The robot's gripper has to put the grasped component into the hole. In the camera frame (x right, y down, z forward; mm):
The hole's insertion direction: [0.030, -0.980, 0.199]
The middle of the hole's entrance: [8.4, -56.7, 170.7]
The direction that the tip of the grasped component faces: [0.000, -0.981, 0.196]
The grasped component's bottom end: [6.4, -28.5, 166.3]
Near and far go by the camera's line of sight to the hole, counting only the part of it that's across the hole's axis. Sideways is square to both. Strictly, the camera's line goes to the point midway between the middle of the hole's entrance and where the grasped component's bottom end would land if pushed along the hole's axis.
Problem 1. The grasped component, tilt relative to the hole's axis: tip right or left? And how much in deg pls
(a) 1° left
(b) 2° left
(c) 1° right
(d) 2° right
b
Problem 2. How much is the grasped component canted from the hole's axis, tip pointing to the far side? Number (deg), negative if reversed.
0
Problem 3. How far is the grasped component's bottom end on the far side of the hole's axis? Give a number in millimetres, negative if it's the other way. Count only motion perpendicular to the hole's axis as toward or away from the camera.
1.2
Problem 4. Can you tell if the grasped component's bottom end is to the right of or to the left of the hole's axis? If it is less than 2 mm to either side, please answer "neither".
neither
